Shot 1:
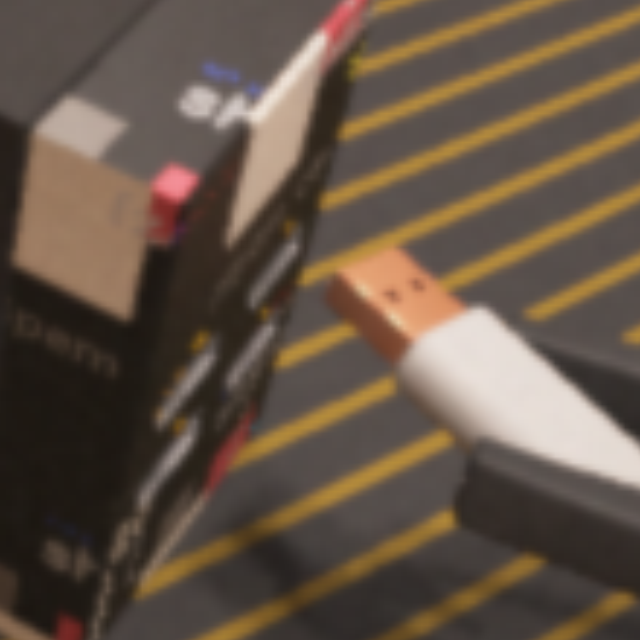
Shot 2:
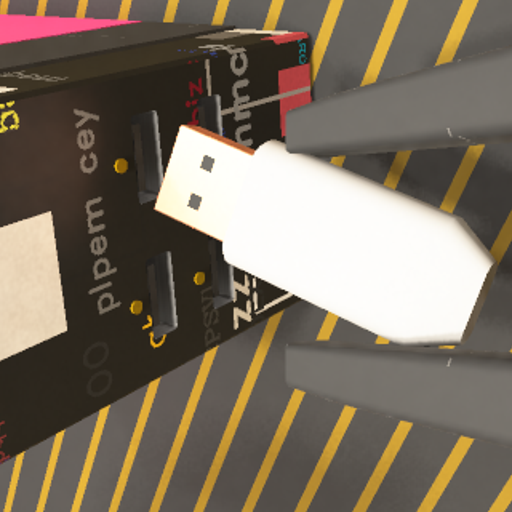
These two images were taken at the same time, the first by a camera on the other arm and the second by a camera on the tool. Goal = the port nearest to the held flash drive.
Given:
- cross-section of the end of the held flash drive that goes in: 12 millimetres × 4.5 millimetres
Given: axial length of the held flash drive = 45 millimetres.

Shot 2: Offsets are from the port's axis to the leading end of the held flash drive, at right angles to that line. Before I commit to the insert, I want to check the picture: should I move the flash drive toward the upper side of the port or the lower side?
Move it toward the upper side in the picture.
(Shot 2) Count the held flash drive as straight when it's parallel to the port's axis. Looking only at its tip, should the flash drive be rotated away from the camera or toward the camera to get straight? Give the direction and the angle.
Away from the camera, 11°
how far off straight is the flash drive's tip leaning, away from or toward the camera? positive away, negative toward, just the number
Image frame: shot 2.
-11°
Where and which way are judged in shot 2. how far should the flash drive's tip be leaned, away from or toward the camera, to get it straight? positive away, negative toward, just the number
+11°
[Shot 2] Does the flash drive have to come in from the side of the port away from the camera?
No
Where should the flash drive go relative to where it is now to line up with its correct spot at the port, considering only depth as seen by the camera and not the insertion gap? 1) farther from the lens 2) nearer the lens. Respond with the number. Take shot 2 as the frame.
1
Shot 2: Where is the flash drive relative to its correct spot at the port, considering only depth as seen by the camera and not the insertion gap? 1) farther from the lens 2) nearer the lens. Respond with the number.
2
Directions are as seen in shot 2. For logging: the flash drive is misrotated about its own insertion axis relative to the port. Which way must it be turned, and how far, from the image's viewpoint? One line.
counterclockwise 17 degrees
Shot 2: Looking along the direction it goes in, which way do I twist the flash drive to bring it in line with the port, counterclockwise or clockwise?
Twist it 17° counterclockwise.
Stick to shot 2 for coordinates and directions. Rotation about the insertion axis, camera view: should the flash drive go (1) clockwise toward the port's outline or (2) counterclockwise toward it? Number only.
2
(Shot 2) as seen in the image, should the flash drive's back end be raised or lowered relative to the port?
it should be raised.
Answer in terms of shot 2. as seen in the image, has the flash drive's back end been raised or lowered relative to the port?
it's been lowered.
